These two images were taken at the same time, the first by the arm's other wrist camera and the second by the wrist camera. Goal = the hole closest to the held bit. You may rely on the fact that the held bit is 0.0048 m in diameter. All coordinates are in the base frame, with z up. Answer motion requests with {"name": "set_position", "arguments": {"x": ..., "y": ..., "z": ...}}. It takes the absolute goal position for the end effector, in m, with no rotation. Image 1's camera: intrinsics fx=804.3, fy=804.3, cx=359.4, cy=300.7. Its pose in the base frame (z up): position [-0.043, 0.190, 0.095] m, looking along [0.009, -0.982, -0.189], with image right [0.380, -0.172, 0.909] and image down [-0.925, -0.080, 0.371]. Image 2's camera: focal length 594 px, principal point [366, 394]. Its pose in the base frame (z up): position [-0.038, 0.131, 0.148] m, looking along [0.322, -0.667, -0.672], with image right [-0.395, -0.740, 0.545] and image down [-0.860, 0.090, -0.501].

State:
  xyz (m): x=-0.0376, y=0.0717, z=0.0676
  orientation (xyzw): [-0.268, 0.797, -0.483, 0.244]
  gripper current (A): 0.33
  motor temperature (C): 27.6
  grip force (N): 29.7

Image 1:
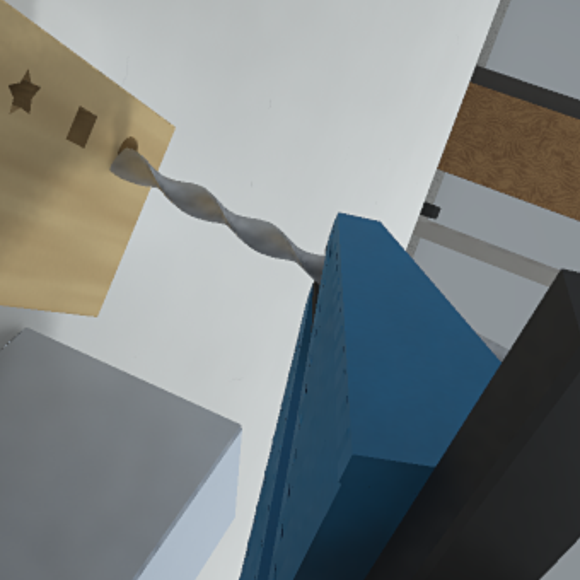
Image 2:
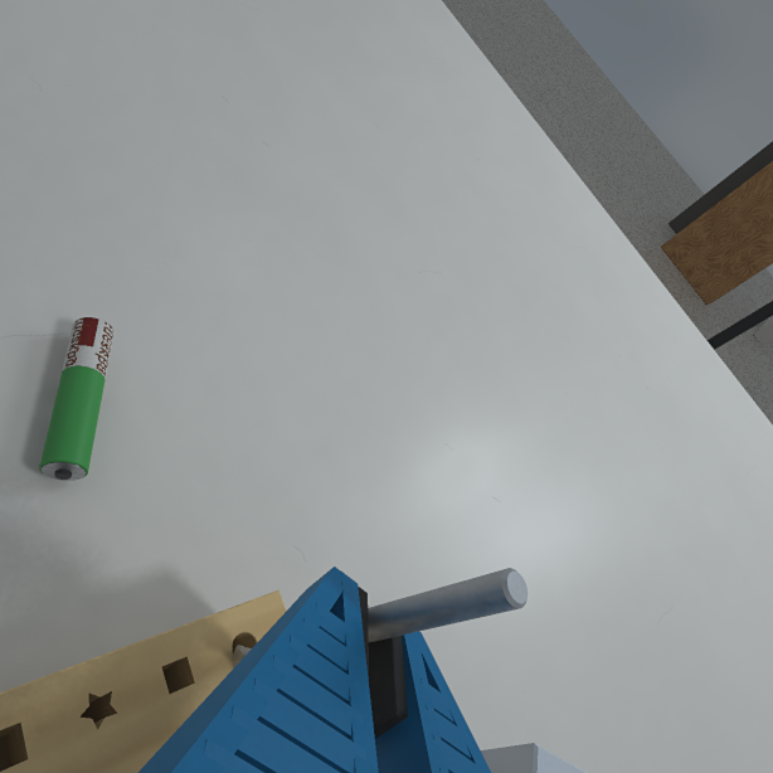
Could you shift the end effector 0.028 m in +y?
{"name": "set_position", "arguments": {"x": -0.0376, "y": 0.0997, "z": 0.0676}}
